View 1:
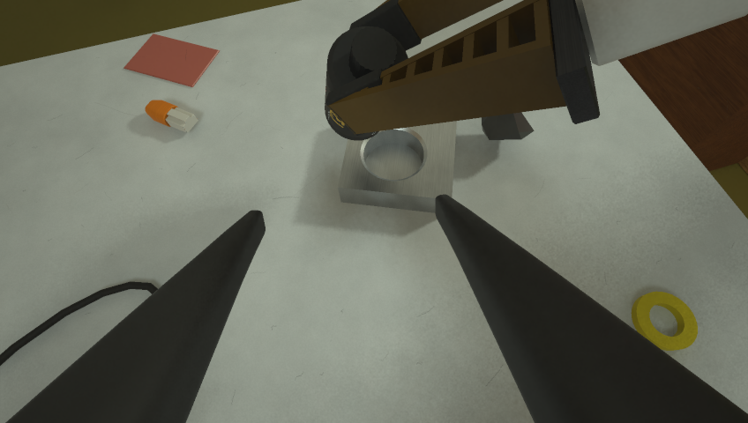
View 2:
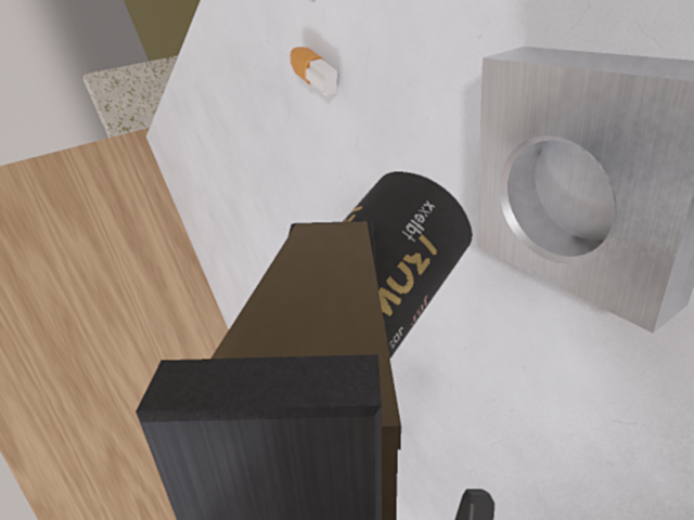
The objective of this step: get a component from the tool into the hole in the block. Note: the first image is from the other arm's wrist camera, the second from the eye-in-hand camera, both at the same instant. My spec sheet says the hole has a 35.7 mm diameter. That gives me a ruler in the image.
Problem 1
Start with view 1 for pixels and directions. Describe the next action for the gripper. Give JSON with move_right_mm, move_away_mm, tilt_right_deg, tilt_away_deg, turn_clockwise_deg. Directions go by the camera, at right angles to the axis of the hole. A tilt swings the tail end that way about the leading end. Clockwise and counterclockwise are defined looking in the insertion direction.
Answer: {"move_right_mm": 19.7, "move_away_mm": -5.4, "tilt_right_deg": -9, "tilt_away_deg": 22, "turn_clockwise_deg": 0}
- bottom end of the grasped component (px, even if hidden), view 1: [356, 110]
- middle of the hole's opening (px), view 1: [393, 152]
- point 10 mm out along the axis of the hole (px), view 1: [394, 141]
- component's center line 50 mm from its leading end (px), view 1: [369, 67]
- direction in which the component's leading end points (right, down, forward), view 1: [-0.15, 0.08, 0.99]
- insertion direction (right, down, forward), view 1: [0.03, 0.44, 0.90]
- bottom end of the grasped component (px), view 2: [425, 210]
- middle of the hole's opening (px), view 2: [551, 202]
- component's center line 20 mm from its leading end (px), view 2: [387, 259]
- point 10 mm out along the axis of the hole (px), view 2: [529, 214]
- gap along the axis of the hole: 31 mm
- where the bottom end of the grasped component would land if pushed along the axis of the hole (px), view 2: [497, 178]
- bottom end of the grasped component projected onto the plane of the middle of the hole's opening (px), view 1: [359, 146]
